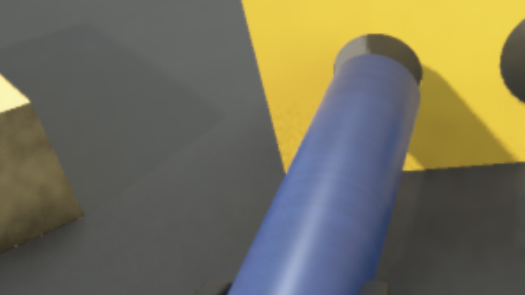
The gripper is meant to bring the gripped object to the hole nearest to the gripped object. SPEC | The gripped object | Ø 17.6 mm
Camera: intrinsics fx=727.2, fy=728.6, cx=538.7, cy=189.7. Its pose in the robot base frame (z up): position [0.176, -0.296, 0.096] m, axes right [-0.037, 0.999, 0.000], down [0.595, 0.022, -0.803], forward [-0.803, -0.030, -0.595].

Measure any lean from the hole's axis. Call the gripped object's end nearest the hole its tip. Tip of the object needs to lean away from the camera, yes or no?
Yes
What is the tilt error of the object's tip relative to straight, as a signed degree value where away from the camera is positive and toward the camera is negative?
-2°
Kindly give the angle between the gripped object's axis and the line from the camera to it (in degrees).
32°
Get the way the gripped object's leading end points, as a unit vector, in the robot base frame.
[-1.00, -0.04, 0.00]
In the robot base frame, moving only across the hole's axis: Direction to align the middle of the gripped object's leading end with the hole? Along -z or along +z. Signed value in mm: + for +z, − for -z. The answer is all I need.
-0.3
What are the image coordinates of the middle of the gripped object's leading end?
[375, 94]
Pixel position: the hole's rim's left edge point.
[333, 69]
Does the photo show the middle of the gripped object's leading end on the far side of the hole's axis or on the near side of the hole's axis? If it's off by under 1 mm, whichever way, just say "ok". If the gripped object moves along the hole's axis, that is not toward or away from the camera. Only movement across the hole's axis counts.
ok
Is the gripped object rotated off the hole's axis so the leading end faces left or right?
Right
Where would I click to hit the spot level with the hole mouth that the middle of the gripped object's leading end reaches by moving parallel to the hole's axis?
[377, 73]
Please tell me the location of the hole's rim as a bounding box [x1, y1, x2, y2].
[333, 33, 422, 112]
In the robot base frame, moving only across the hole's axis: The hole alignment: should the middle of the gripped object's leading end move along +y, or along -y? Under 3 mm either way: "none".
none
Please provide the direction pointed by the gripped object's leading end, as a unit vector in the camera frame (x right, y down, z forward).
[0.00, -0.60, 0.80]
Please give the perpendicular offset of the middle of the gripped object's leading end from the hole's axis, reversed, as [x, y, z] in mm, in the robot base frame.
[0.0, 0.1, -0.3]
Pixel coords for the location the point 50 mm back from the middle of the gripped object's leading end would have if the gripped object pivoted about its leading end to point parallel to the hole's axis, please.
[361, 264]
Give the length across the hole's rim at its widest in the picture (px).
90 px
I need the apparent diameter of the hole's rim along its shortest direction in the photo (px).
78 px
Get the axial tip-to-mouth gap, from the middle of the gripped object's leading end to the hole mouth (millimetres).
9.2 mm
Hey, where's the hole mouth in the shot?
[378, 74]
